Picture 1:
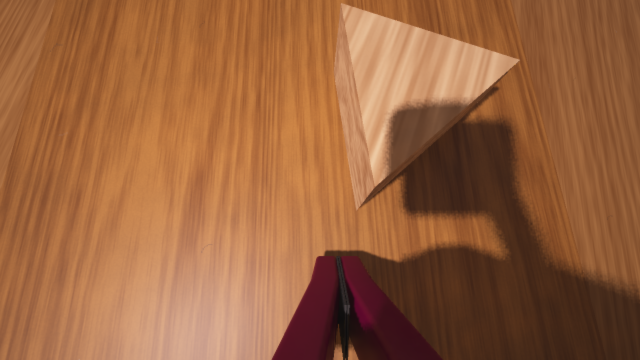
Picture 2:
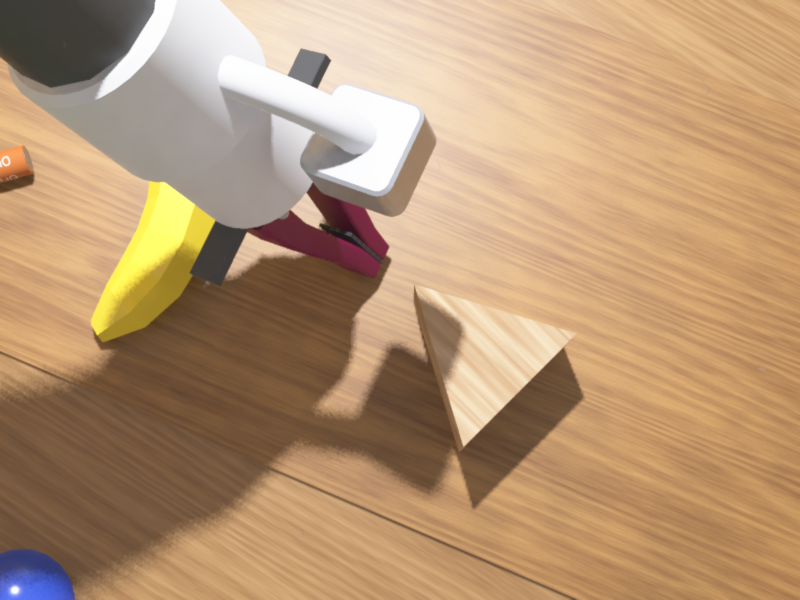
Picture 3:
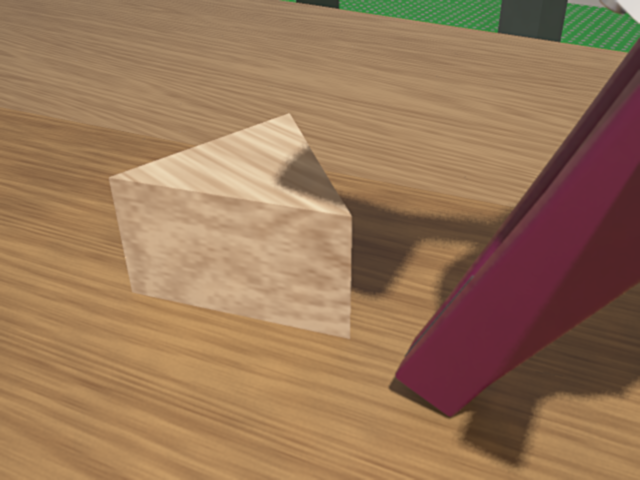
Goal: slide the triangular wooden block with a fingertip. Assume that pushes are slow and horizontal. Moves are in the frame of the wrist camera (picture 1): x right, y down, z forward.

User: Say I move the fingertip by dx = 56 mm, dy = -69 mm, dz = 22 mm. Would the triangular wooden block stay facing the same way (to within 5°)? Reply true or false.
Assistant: false
